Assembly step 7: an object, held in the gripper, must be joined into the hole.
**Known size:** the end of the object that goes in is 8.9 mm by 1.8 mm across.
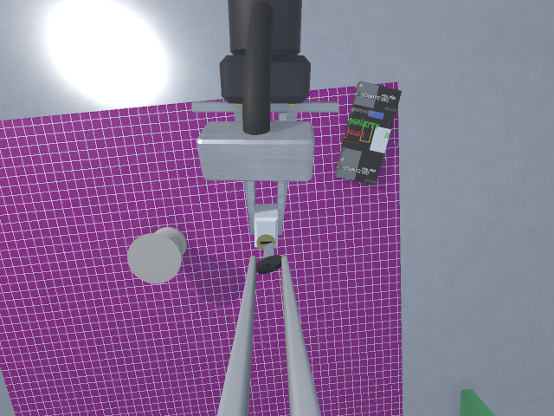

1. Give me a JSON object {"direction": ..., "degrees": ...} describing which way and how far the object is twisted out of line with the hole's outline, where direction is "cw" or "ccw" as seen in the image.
{"direction": "ccw", "degrees": 19.2}
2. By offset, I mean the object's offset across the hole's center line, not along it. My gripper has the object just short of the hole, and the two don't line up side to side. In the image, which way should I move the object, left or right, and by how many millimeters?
Left, 3.4 mm
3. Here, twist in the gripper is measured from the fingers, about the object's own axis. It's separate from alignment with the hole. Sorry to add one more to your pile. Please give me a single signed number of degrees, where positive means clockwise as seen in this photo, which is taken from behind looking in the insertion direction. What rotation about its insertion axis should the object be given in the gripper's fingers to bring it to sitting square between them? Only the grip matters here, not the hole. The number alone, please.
19.0
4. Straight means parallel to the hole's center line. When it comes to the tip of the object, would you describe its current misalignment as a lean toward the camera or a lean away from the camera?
Away
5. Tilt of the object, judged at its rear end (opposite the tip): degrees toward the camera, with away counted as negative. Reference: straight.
10.9°
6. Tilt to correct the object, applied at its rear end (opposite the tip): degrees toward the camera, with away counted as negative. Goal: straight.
-10.9°
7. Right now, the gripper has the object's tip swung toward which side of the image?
Right
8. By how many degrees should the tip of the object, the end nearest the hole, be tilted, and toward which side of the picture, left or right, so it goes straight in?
1.8° to the left
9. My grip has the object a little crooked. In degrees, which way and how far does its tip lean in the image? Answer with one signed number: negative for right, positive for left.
-1.8°
